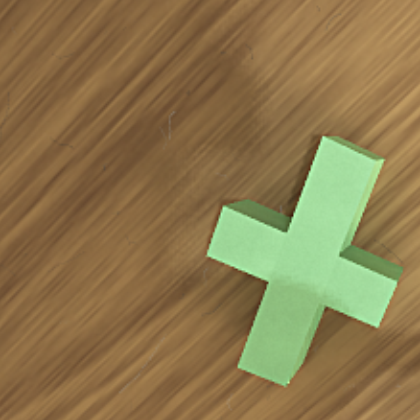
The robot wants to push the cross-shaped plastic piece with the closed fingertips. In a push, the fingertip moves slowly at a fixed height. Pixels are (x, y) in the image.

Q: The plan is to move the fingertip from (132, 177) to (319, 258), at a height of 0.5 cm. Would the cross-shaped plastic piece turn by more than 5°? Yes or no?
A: No
